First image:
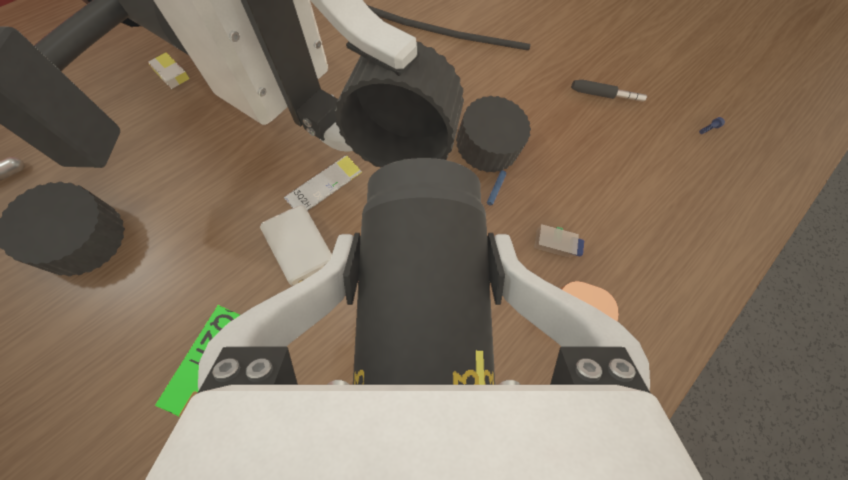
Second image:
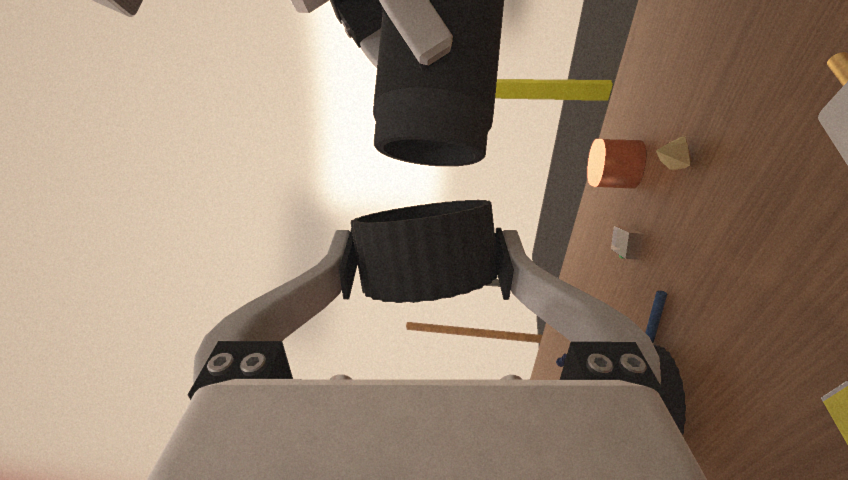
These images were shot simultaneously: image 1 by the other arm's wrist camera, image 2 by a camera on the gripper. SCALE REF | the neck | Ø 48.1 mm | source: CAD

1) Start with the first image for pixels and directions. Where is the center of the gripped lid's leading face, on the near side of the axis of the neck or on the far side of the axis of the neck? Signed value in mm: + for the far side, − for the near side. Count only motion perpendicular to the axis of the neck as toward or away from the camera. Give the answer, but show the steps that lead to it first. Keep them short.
The first image: leading end at (393, 132), neck at (423, 185)
The second image: leading end at (420, 210), neck at (429, 153)
Let g be the gap along the axis, d the offset away from the first image's camera, and s the offset to the right in the first image
s ≈ -13.6 mm
In the first image it looks 23.9 mm out along the axis: 0.89 g - 0.45 d - 0.02 s = 23.9
In the second image it looks -1.2 mm across the axis (right is positive): 1.0 d + 0.06 s = -1.2
Solving: g = 26.4 mm, d = -0.4 mm
Final answer: -0.4
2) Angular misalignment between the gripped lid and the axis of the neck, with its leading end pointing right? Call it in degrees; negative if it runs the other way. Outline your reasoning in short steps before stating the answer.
Leading end at (393, 132)
20 mm back along its center line: (404, 103)
If it were straight, that would be at (394, 95)
The difference has a component of 9.3 px right
At about 2.12 px/mm, that's 9.3 / 2.12 = 4.4 mm
Its tail end leans asin(4.4 / 20) = 13° that way, so its leading end points left
Final answer: -13
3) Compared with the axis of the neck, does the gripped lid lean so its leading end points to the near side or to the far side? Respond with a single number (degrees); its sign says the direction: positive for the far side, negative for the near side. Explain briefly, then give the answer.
Leading end at (393, 132)
20 mm back along its center line: (404, 103)
If it were straight, that would be at (394, 95)
The difference has a component of 6.1 px to the far side
At about 1.39 px/mm, that's 6.1 / 1.39 = 4.4 mm
Its tail end leans asin(4.4 / 20) = 13° that way, so its leading end points to the near side
Final answer: -13
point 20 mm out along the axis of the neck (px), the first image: (423, 145)
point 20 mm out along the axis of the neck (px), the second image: (424, 199)
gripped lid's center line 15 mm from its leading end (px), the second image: (425, 247)
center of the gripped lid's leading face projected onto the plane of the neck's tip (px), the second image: (427, 144)
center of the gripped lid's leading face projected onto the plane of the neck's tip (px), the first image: (392, 184)
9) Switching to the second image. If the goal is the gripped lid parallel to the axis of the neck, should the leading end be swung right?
yes
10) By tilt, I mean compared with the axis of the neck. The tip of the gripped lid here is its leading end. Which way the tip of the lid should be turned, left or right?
It should be turned to the right.
